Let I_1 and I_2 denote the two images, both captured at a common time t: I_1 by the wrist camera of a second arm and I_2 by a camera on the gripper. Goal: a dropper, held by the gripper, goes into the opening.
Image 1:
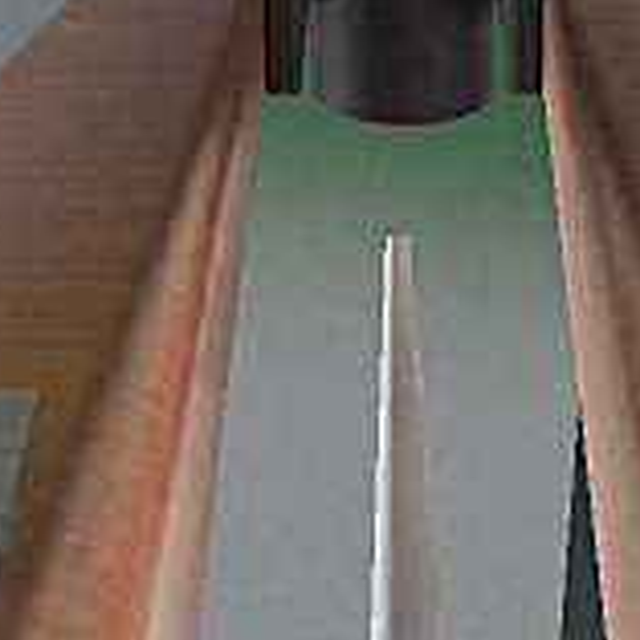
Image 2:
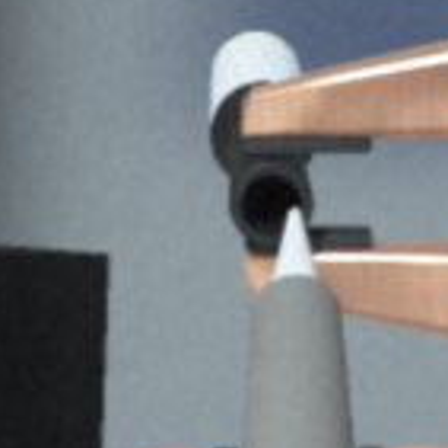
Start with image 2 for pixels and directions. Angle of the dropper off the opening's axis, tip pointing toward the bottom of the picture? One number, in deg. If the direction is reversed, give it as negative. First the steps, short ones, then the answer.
Tip at x=295, y=214
50 mm back along its center line: x=296, y=310
If it were straight, that would be at x=310, y=301
The difference has a component of 8.5 px toward the bottom of the picture
At about 8.04 px/mm, that's 8.5 / 8.04 = 1.1 mm
Its tail end leans asin(1.1 / 50) = 1° that way, so its tip points toward the top of the picture
=> -1

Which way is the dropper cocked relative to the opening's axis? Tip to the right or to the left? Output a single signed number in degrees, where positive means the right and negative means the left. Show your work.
Tip at x=295, y=214
50 mm back along its center line: x=296, y=310
If it were straight, that would be at x=310, y=301
The difference has a component of 14.1 px to the left
At about 8.23 px/mm, that's 14.1 / 8.23 = 1.7 mm
Its tail end leans asin(1.7 / 50) = 2° that way, so its tip points to the right
=> 2

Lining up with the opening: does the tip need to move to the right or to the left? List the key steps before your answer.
Tip at x=295, y=214, opening at x=271, y=205
Gap along the axis ≈ 9.0 mm
Pushed straight in, it lands at x=292, y=201
Its miss has a component of 21.3 px to the right
Scale that way ≈ 6.53 px/mm
Offset = 21.3 / 6.53 = 3.3 mm
=> left

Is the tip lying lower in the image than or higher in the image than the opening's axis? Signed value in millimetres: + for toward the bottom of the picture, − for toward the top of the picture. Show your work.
Tip at x=295, y=214, opening at x=271, y=205
Gap along the axis ≈ 9.0 mm
Pushed straight in, it lands at x=292, y=201
Its miss has a component of 3.2 px toward the top of the picture
Scale that way ≈ 6.44 px/mm
Offset = 3.2 / 6.44 = 0.5 mm
=> -0.5
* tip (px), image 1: x=397, y=233
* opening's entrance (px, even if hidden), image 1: x=404, y=91
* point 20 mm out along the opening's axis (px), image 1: x=404, y=358
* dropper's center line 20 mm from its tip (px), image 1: x=403, y=495
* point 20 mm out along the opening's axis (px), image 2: x=275, y=234
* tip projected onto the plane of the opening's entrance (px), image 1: x=397, y=109

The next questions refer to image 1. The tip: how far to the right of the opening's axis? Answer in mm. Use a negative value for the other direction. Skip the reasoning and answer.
-0.4
